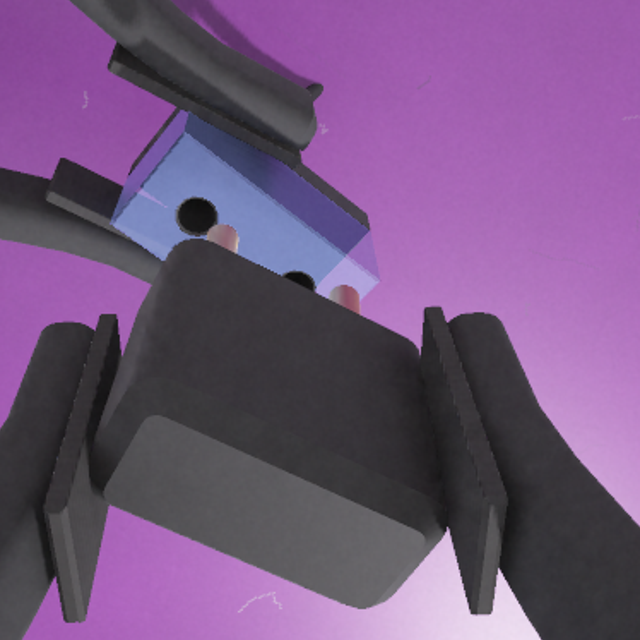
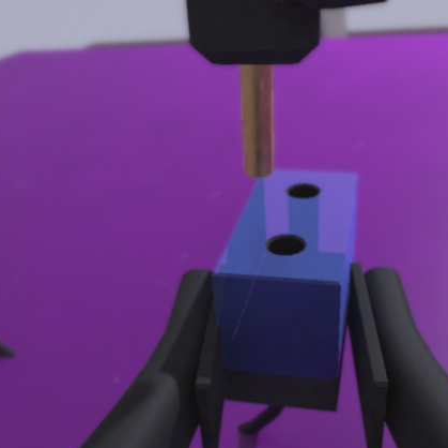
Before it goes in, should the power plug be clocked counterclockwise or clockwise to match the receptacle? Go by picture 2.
clockwise
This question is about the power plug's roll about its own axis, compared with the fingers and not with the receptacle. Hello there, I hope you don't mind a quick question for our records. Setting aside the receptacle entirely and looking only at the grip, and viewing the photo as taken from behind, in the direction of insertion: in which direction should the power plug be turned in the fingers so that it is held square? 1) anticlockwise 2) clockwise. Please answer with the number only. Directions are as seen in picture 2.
1
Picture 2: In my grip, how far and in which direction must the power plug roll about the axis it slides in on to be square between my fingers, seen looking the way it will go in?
29° counterclockwise
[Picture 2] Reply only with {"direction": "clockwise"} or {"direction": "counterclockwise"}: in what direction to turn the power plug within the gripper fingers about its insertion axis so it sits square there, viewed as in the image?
{"direction": "counterclockwise"}
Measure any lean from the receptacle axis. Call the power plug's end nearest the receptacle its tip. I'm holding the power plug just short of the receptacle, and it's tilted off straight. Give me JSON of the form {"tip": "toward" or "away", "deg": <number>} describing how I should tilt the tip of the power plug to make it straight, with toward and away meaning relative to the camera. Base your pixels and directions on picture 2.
{"tip": "toward", "deg": 2}
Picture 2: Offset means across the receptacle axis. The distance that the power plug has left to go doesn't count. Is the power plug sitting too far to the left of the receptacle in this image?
Yes
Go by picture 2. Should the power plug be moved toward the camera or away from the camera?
toward the camera
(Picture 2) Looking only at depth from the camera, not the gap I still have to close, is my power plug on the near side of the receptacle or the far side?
It's on the far side.
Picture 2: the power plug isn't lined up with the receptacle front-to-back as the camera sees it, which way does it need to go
forward, toward the camera
